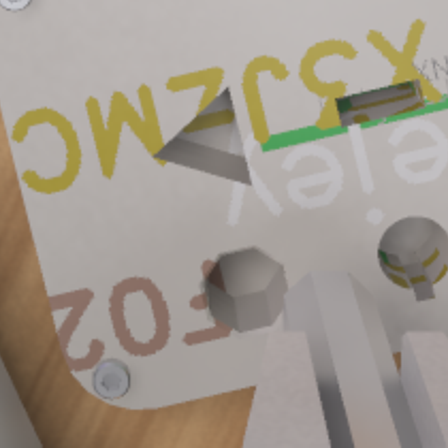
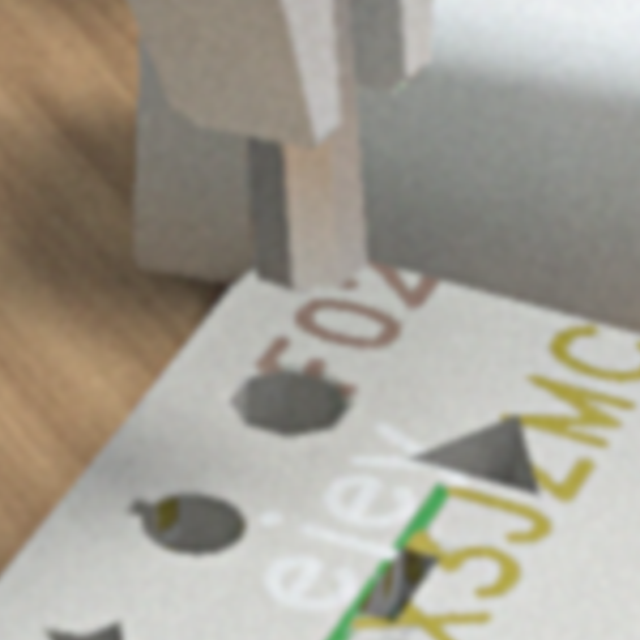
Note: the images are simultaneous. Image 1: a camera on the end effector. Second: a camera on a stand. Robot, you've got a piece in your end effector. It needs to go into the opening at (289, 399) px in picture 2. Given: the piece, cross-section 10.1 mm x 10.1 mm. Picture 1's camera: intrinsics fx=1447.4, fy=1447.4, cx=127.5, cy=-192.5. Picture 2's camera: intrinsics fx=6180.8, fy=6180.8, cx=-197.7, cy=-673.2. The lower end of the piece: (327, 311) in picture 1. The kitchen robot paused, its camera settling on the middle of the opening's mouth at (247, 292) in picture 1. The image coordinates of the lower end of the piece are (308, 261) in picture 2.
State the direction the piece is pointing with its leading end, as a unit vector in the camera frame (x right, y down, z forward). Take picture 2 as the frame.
[0.09, 0.93, 0.36]
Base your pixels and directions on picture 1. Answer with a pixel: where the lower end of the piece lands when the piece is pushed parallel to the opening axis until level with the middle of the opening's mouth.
(304, 240)
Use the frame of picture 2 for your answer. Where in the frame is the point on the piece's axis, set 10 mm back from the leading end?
(302, 165)
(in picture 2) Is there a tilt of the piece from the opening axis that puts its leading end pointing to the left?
no
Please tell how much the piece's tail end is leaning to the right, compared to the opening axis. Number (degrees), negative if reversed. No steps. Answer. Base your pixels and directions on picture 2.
-5
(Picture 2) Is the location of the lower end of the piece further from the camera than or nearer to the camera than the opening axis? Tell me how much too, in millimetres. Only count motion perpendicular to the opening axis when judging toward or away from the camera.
10.0 mm nearer
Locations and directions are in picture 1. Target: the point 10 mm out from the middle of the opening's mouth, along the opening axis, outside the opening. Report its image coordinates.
(253, 325)
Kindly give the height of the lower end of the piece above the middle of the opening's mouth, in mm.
22.1
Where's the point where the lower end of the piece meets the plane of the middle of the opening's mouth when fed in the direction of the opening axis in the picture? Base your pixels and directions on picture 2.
(300, 461)
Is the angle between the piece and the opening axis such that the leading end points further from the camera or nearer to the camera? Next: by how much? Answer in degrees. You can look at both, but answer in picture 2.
3 degrees nearer
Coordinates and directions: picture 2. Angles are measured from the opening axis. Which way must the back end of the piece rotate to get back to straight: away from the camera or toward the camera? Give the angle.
Toward the camera, 3°
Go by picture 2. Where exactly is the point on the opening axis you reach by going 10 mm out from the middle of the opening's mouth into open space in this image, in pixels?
(292, 310)
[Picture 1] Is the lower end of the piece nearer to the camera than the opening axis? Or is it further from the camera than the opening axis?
nearer
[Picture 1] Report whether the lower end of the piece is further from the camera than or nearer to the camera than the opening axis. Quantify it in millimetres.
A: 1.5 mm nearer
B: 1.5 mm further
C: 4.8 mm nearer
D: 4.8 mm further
C
